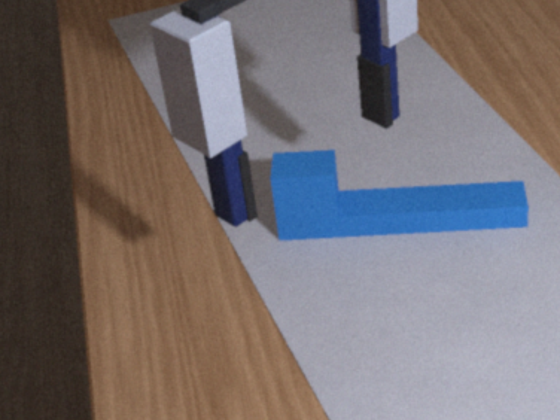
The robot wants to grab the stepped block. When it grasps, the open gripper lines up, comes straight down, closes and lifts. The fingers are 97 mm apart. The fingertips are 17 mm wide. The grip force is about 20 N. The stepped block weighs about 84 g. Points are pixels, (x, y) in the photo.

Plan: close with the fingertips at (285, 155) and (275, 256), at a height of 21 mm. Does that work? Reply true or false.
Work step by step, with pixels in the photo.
Way in: clear.
The fingers overlap it by 27 mm from their tips.
Width at the pads: 25 mm
Once gripped, the pads press on it head-on.
Weight: about 84 g
Center of mass: (372, 202), 55 mm horizontally from the middle of where it's gripped
The pads can hold that.
Answer: true
